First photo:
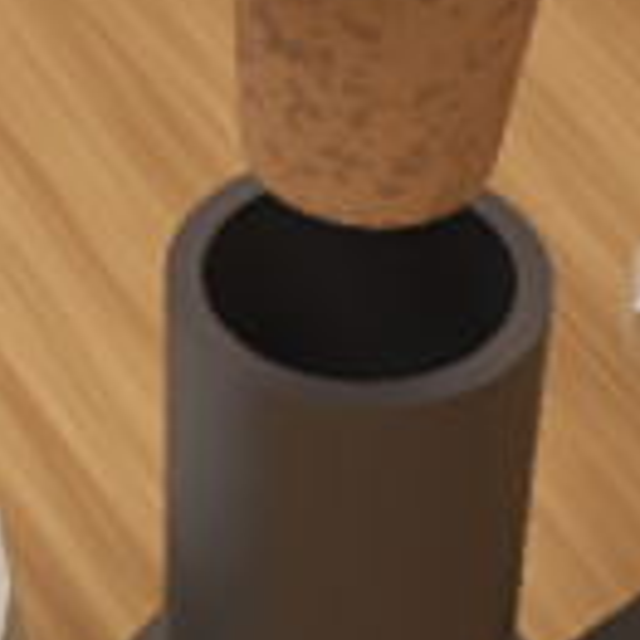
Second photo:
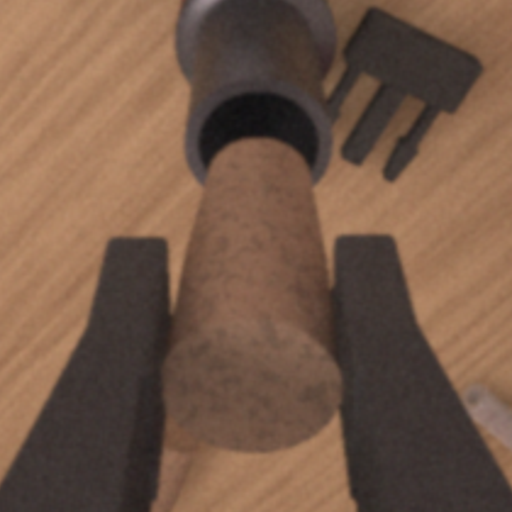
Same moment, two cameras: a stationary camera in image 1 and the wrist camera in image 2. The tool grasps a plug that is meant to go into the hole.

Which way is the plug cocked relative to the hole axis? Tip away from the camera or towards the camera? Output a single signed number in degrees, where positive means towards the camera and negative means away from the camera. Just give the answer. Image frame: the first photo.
-3
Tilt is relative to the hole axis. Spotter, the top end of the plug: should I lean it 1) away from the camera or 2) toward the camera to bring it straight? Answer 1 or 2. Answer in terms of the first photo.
1
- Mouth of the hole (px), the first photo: [359, 274]
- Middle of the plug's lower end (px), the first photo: [368, 136]
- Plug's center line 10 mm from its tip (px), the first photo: [381, 23]
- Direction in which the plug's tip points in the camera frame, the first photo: [-0.05, 0.67, 0.74]
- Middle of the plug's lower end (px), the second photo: [259, 182]
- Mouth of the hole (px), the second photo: [258, 145]
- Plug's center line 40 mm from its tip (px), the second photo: [251, 360]
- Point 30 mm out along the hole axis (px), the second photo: [261, 242]
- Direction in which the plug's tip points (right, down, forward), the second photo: [0.04, -0.41, 0.91]
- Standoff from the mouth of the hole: 12.6 mm
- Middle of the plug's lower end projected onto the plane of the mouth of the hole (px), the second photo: [258, 146]
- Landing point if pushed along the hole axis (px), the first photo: [360, 275]
